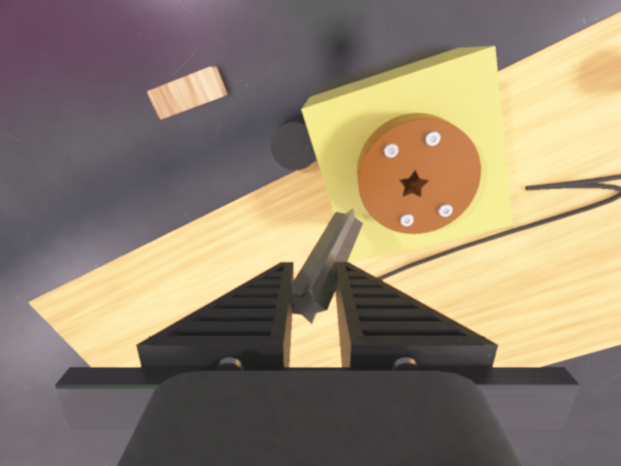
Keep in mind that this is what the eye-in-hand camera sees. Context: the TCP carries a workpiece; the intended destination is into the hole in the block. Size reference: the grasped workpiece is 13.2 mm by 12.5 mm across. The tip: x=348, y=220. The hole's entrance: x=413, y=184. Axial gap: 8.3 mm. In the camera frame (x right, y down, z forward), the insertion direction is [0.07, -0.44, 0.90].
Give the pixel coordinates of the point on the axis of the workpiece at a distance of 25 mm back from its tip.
x=334, y=247

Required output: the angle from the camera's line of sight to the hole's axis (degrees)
21

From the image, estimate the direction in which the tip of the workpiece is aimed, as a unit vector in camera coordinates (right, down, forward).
[0.29, -0.43, 0.85]

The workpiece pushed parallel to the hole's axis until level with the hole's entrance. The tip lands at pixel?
x=347, y=213

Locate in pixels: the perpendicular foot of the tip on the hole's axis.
x=416, y=191

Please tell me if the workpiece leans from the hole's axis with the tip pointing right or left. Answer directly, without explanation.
right

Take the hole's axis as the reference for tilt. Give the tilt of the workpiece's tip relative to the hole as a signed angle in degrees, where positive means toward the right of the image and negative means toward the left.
+12°

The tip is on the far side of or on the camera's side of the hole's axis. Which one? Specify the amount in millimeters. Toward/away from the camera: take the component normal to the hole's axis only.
5 mm to the far side

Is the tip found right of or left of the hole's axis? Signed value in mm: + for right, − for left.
-31

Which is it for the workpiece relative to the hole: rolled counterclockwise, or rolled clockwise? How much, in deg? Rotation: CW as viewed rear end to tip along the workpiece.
17° clockwise

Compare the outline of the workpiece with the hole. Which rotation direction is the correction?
Counterclockwise
